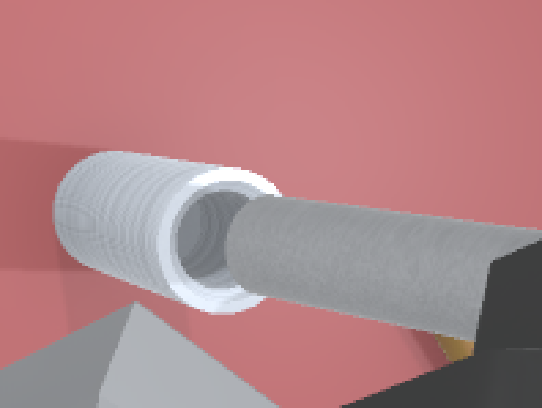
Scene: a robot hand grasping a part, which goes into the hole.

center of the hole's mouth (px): (228, 241)
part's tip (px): (266, 245)
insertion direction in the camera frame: [-0.63, -0.11, 0.77]
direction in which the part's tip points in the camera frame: [-0.78, -0.11, 0.61]
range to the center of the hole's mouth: 16.1 cm
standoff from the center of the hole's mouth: 10 mm
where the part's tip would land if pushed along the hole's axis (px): (232, 236)
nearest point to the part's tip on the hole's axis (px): (262, 250)
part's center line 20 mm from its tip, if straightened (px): (346, 265)
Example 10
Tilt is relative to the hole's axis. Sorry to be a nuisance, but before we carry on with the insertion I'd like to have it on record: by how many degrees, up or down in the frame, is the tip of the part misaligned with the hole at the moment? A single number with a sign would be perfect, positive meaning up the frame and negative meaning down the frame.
-3°
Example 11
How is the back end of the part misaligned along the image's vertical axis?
Tilted up
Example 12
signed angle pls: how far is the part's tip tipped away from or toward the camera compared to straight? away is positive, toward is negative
-12°
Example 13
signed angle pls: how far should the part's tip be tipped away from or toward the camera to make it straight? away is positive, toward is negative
+12°
